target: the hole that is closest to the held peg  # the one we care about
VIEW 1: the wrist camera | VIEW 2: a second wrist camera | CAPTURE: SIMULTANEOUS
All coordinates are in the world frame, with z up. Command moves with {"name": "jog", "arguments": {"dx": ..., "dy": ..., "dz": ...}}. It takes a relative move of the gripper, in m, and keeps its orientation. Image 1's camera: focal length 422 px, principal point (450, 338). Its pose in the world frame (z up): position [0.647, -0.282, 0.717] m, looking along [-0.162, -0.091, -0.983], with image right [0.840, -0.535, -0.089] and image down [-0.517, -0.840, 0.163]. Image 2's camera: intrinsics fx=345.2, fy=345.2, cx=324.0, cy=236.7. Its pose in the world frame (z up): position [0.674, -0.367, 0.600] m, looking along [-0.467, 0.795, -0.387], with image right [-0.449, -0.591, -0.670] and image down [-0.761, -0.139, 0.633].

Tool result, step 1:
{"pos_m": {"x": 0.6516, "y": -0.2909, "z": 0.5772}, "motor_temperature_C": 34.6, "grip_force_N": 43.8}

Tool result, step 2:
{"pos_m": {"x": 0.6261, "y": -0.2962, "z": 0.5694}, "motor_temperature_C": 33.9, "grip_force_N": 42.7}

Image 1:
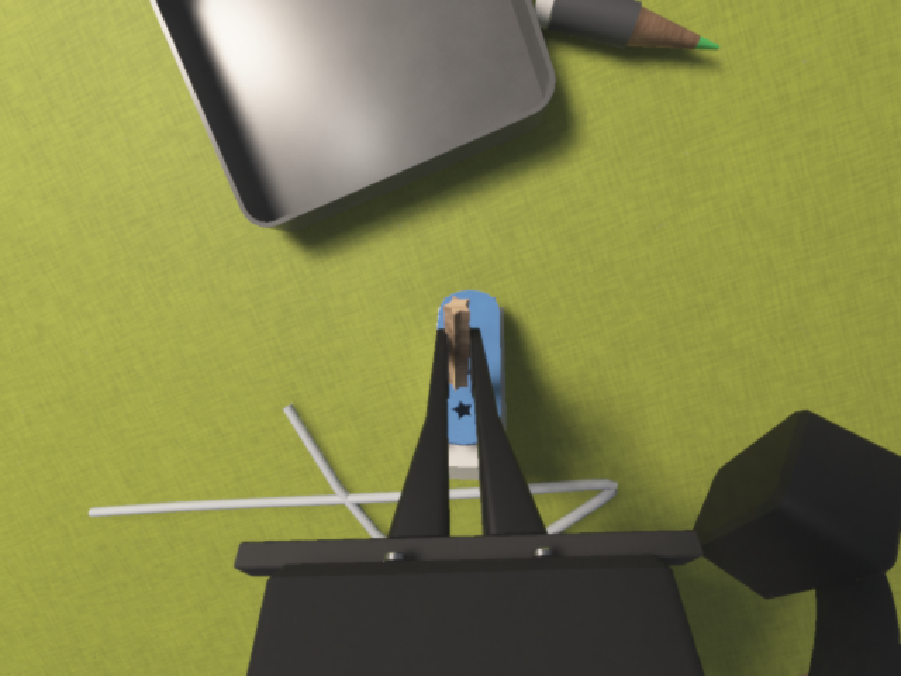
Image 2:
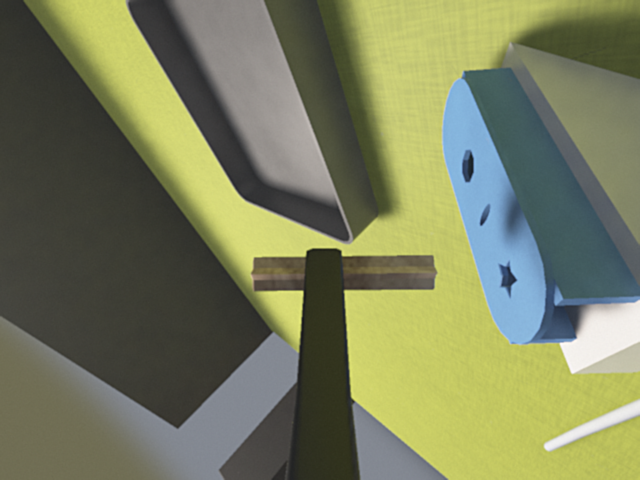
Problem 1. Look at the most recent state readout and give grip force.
42.7 N
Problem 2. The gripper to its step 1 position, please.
{"name": "jog", "arguments": {"dx": 0.0255, "dy": 0.0053, "dz": 0.0078}}
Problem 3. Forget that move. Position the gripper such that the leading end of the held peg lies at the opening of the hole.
{"name": "jog", "arguments": {"dx": -0.0066, "dy": -0.0130, "dz": -0.0093}}
